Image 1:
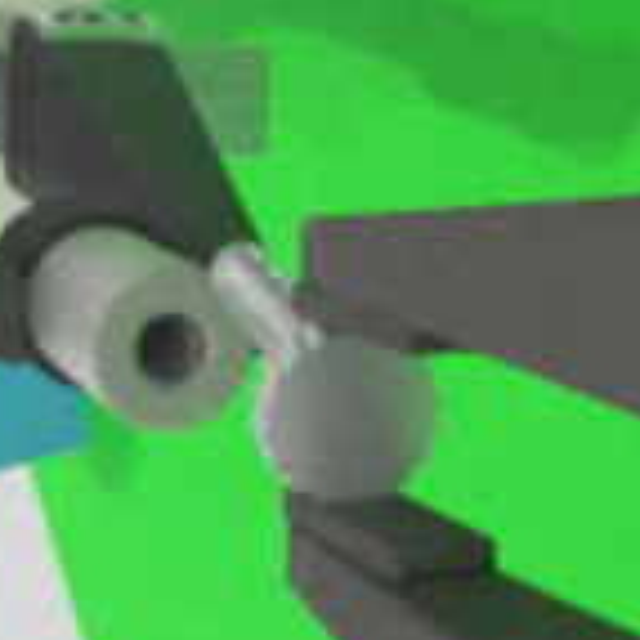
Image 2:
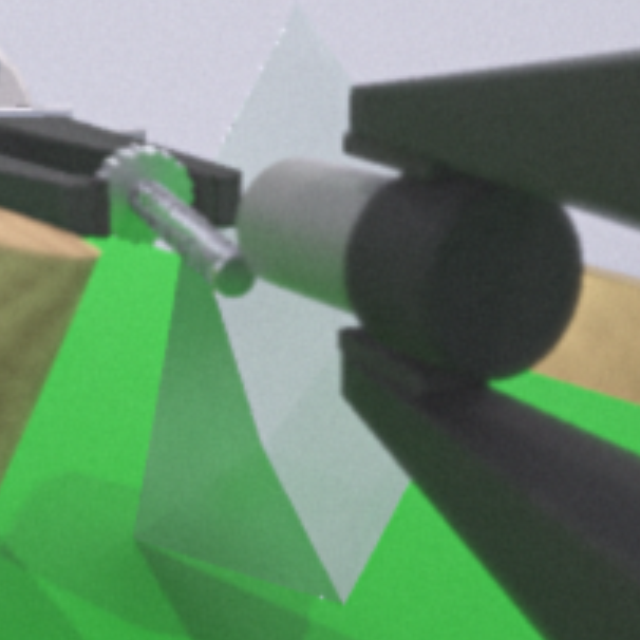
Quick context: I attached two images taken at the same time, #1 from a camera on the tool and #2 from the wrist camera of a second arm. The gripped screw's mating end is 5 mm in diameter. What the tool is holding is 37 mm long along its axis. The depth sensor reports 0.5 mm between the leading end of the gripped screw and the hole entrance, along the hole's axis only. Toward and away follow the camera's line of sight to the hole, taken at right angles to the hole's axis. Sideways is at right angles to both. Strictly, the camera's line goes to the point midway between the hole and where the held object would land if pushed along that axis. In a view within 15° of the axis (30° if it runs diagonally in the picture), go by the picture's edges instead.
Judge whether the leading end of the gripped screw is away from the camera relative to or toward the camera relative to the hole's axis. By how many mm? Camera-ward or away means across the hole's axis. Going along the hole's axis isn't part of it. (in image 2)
Toward, 4.0 mm
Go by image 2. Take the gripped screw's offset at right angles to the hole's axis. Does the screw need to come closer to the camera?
No.
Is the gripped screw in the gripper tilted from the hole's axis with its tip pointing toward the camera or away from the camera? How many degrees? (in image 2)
Toward, 4°
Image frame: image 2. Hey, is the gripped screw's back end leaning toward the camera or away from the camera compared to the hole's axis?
Away
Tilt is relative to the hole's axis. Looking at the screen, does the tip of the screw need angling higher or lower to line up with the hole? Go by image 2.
Higher
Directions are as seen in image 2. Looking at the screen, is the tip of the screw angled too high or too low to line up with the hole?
Too low
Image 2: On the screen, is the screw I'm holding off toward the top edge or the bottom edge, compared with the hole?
bottom
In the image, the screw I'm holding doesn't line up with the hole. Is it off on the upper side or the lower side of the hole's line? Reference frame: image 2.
lower
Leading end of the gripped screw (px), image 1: x=242, y=271
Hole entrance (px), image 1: x=174, y=349
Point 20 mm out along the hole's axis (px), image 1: x=250, y=399
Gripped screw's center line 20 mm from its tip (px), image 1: x=296, y=342
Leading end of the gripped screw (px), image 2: x=235, y=276
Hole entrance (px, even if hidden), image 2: x=293, y=222
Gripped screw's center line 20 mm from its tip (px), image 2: x=179, y=226
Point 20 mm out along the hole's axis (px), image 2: x=212, y=197
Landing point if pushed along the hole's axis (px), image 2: x=238, y=277
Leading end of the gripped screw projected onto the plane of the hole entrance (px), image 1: x=240, y=270
